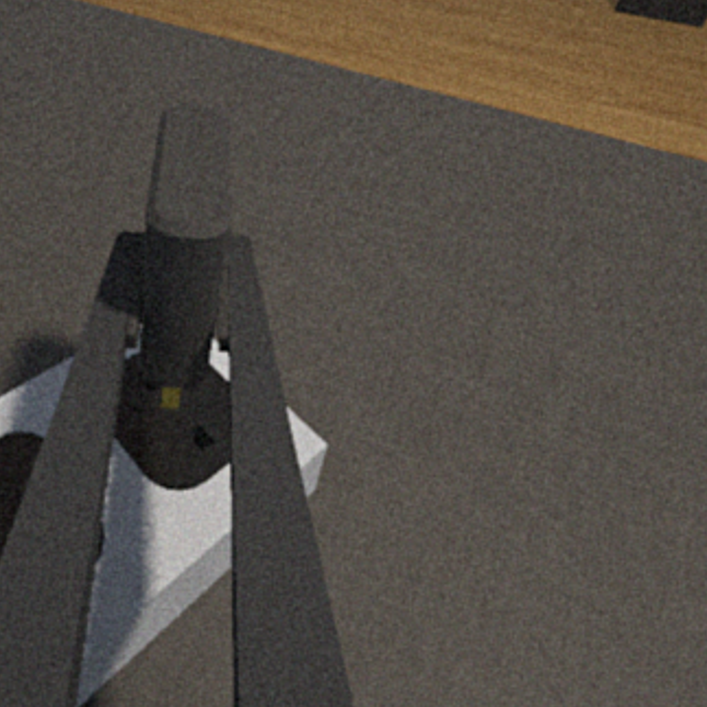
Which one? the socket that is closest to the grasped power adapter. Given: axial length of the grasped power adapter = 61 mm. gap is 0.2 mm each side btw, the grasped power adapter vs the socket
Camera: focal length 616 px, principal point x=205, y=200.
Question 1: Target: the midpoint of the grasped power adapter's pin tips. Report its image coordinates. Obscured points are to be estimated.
x=173, y=359
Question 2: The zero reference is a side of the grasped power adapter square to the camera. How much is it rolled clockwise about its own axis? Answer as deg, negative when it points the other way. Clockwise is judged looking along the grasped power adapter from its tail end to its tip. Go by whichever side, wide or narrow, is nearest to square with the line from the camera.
-1
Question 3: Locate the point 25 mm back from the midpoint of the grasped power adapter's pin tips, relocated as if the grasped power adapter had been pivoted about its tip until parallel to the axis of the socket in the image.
x=173, y=287
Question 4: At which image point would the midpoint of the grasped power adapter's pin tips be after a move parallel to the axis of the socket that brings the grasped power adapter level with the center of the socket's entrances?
x=172, y=403
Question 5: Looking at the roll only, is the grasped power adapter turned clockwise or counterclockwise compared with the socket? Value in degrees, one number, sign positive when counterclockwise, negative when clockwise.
-41
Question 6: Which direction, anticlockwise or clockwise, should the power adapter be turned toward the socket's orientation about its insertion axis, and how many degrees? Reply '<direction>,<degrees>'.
anticlockwise,41
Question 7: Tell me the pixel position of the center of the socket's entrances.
x=173, y=407
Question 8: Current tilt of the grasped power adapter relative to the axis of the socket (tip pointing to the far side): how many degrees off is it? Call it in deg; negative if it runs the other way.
1
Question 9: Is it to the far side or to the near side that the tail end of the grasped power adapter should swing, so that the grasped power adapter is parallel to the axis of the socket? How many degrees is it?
1 degree to the far side
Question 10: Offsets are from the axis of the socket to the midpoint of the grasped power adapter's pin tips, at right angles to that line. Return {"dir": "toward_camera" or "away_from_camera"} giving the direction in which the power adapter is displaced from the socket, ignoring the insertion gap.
{"dir": "away_from_camera"}
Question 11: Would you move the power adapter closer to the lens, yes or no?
Yes
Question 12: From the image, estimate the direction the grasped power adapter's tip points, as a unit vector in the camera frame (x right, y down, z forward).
[-0.09, 0.79, 0.60]
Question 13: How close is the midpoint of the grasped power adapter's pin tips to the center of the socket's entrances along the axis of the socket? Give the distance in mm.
18.1 mm
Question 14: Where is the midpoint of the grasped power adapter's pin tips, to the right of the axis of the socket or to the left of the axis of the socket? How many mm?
0.2 mm left
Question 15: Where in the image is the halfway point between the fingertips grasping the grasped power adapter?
x=184, y=240
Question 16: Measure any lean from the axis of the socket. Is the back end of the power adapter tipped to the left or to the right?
right
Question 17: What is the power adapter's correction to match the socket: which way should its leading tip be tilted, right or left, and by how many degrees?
Right, 3 degrees
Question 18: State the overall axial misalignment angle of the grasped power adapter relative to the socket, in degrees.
3
